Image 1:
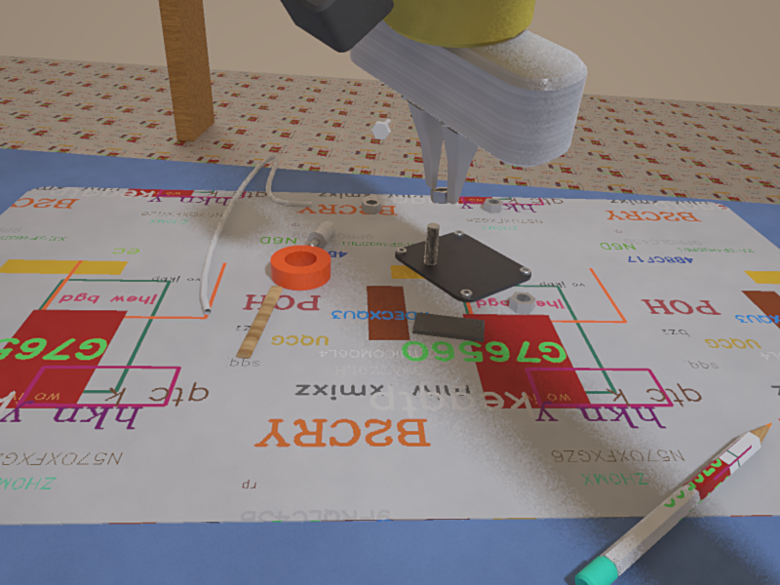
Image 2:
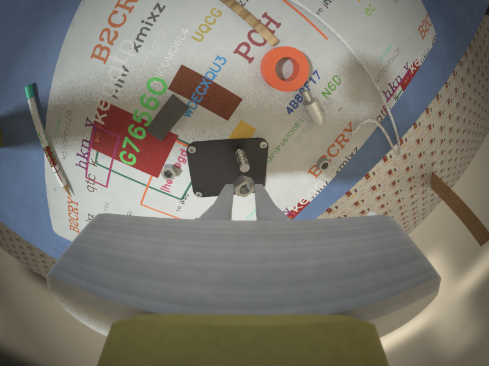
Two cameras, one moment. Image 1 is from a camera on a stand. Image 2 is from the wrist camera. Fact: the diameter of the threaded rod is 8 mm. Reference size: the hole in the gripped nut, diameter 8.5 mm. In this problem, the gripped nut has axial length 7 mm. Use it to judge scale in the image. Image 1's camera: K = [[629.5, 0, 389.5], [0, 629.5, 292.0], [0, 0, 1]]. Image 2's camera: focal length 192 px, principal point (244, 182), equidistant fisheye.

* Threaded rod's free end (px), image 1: (433, 225)
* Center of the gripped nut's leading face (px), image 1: (442, 201)
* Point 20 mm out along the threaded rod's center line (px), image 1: (436, 194)
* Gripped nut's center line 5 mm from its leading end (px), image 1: (442, 192)
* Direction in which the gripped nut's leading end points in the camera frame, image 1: [0.05, 0.93, 0.38]
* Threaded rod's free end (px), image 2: (244, 168)
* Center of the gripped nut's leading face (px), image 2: (242, 183)
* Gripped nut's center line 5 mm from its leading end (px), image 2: (244, 187)
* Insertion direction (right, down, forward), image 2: [-0.17, -0.60, 0.79]
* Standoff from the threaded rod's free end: 17.7 mm
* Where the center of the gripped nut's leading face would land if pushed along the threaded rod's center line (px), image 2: (238, 169)
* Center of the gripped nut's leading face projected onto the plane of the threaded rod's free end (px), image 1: (439, 228)
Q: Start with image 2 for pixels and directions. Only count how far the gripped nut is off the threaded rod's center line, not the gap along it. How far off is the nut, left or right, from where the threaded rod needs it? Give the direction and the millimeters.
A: 5.1 mm left
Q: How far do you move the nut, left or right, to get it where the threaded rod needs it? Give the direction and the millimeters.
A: 5.1 mm right
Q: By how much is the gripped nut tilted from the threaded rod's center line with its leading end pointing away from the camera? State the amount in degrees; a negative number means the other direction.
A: -4
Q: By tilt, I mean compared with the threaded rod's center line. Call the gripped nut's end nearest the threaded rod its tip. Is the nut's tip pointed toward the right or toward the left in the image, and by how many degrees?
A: Toward the left, 10°
